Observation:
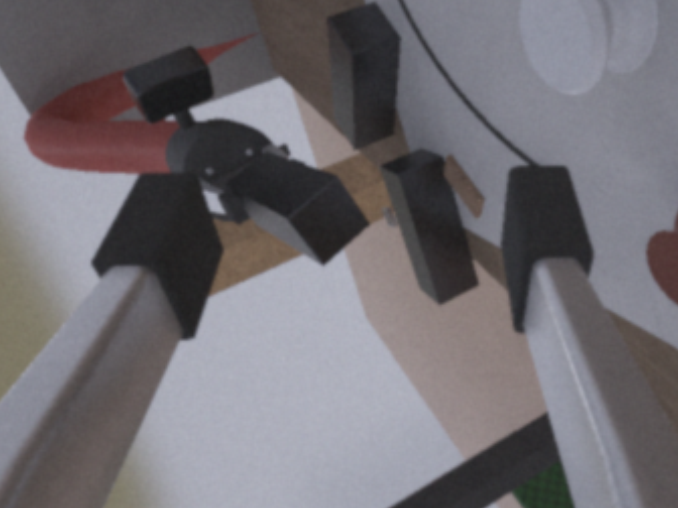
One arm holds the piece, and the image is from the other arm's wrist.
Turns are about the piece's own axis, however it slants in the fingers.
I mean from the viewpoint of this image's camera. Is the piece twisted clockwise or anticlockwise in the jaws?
anticlockwise
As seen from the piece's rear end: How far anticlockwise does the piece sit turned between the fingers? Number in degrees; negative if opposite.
-12
